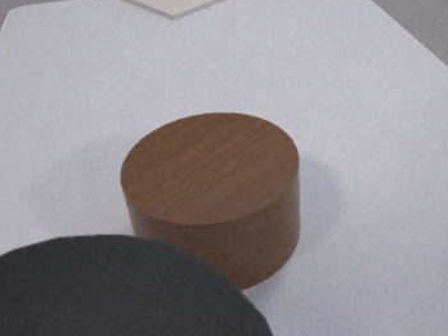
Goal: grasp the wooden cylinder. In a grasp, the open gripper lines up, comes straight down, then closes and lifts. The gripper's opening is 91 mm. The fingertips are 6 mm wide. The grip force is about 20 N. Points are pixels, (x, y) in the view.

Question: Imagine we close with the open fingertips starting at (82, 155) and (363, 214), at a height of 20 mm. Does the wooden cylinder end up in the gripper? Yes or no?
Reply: Yes
